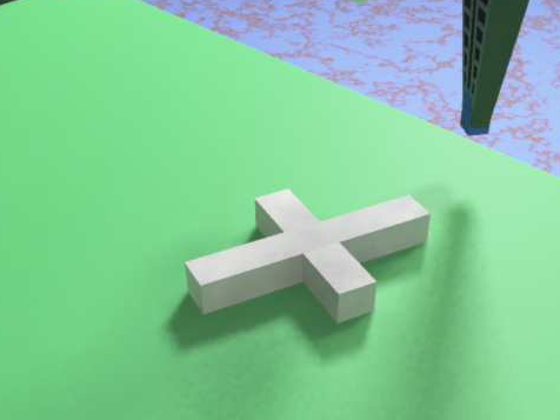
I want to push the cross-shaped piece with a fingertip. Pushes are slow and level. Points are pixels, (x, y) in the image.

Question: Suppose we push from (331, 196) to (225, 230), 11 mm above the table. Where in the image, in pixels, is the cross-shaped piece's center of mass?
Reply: (311, 251)

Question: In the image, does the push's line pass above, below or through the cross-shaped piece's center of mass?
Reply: Above it

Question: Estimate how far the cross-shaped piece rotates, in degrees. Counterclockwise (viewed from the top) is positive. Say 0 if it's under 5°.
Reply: 44
